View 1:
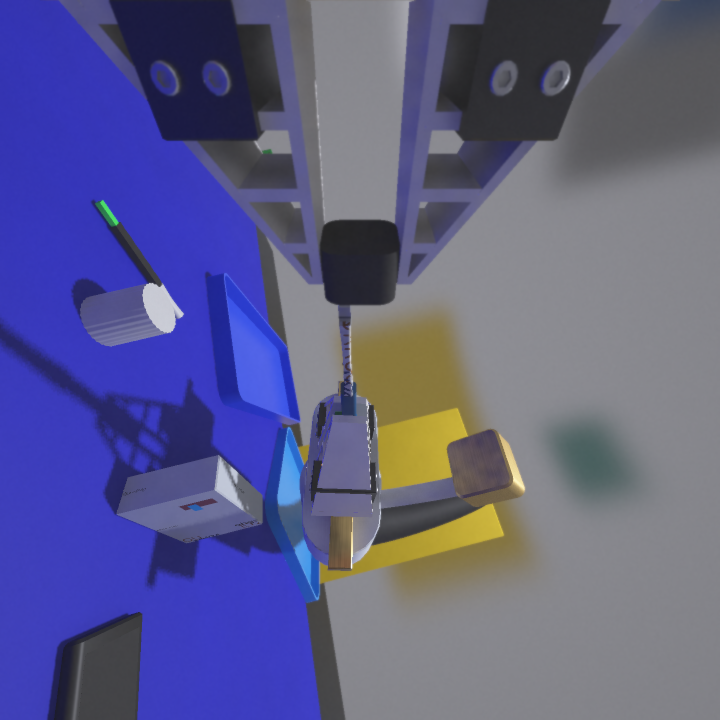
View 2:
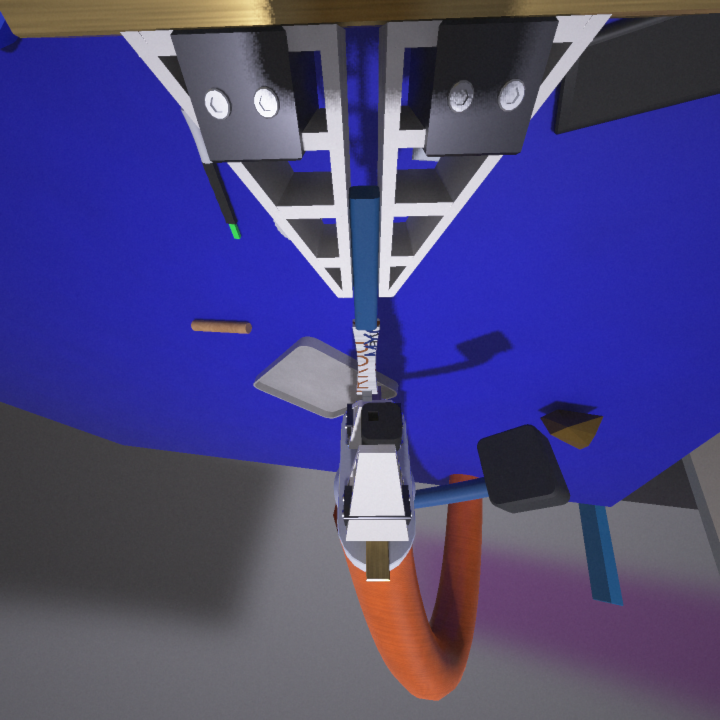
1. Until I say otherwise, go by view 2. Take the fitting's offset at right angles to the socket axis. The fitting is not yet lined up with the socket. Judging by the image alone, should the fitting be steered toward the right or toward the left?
Toward the right
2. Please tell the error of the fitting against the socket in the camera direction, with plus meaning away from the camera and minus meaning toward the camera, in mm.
+3.1 mm
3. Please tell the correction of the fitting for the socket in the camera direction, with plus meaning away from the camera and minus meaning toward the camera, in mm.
-3.1 mm
